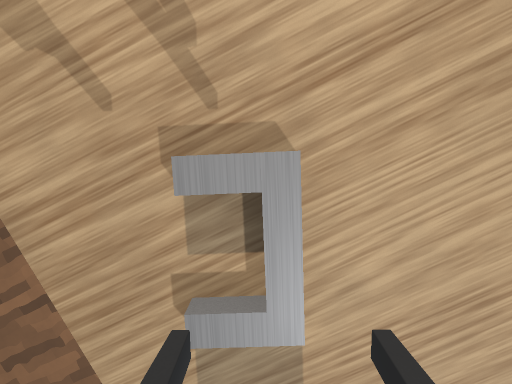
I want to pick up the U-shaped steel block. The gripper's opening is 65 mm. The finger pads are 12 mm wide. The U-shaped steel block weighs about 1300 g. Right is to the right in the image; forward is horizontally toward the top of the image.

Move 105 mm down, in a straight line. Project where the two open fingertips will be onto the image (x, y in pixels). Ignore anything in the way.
[225, 249] and [315, 248]

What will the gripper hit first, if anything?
Nothing
